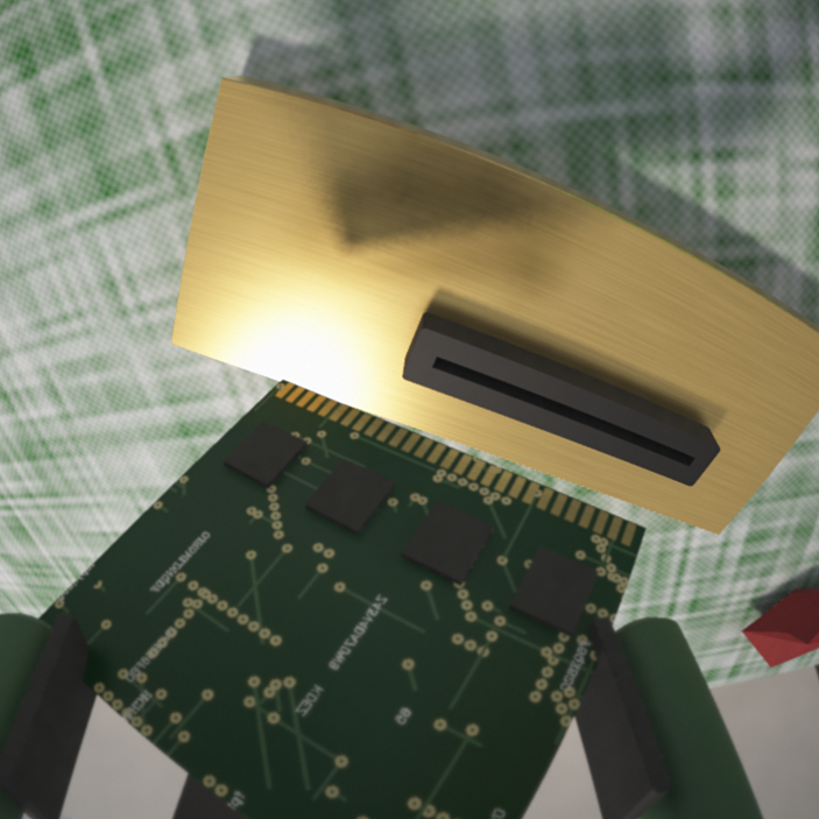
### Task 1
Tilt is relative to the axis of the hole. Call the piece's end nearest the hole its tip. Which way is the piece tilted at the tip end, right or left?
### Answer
Right
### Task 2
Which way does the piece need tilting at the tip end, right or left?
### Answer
Left
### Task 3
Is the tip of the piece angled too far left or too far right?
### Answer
Too far right
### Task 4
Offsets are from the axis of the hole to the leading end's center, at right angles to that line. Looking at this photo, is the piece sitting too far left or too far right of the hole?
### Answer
It's sitting too far left.
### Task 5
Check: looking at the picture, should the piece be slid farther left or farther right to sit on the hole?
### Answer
Farther right
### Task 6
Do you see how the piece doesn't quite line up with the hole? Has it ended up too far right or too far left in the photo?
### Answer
It's ended up too far left.
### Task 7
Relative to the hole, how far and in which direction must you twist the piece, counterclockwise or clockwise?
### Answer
Twist it 17° clockwise.
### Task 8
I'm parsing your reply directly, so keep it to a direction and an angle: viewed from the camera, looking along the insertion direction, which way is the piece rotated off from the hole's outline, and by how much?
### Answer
counterclockwise 17°
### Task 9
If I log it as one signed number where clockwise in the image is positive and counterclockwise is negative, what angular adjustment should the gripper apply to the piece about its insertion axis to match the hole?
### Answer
17°
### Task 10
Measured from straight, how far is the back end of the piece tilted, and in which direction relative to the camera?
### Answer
3°, away from the camera
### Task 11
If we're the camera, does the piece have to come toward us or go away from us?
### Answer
away from us
